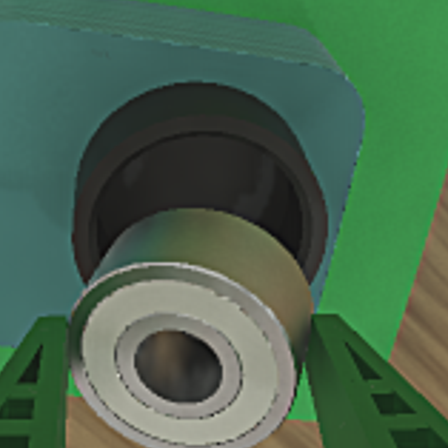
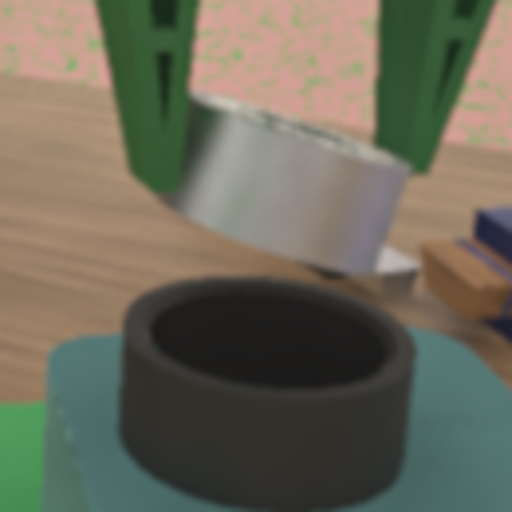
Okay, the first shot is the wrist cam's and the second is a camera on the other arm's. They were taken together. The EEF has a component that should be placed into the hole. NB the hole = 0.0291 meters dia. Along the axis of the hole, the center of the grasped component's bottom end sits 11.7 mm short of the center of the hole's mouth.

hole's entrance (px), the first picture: x=201, y=237
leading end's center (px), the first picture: x=204, y=306
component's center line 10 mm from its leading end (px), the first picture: x=185, y=350
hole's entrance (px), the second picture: x=267, y=330
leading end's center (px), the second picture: x=262, y=229
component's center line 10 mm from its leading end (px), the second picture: x=288, y=154
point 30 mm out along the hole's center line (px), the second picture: x=286, y=97
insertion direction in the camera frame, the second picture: [-0.02, 0.96, 0.27]
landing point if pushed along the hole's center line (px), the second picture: x=255, y=316
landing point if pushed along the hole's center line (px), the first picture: x=197, y=264
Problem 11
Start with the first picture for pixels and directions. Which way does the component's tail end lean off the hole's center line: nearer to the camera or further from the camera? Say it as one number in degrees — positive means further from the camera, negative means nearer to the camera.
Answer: 0
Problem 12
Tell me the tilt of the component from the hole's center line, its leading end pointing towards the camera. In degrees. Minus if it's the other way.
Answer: 0
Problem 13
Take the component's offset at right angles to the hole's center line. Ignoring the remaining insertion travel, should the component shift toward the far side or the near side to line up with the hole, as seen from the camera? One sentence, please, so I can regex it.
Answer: It should shift toward the near side.
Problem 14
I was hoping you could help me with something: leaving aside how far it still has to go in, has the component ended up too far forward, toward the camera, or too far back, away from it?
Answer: back
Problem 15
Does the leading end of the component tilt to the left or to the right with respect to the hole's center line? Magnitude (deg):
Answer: 18° right
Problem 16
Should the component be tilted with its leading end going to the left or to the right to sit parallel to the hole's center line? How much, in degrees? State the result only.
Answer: 18° left
